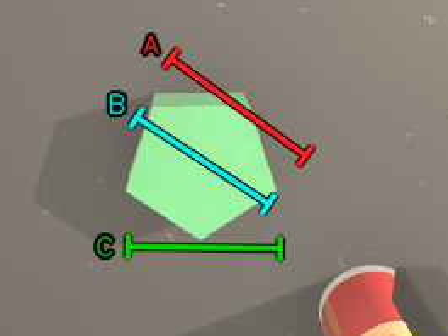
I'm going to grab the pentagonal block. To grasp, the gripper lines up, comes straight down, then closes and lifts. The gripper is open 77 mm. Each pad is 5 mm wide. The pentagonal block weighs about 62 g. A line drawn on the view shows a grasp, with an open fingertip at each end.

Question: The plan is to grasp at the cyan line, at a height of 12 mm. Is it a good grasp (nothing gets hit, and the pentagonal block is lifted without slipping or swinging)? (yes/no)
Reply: yes
